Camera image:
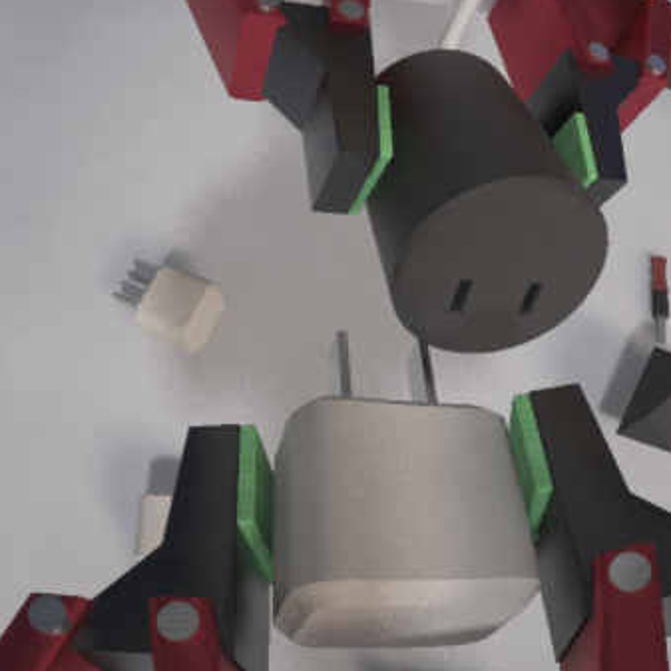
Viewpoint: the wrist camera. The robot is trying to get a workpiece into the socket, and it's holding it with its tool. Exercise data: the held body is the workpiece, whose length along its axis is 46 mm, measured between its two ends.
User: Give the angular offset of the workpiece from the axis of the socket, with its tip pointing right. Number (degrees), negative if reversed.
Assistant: 6
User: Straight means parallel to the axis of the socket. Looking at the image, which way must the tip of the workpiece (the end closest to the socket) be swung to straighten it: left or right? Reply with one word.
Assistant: left
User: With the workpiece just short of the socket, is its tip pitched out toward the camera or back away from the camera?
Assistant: Out toward the camera
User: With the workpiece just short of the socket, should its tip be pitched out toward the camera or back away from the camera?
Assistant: Back away from the camera
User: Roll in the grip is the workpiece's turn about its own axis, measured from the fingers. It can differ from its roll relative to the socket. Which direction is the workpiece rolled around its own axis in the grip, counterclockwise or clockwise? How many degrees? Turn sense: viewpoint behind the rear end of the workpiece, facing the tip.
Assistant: 19° clockwise
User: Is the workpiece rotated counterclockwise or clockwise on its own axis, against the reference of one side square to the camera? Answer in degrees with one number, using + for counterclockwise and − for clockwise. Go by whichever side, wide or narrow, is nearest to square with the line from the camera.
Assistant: -19
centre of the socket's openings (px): (496, 299)
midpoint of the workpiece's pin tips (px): (377, 346)
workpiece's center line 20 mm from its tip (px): (389, 455)
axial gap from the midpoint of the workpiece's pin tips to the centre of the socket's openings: 5.3 mm
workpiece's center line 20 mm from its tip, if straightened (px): (401, 448)
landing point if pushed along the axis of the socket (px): (372, 322)
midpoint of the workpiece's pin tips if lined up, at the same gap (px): (505, 321)
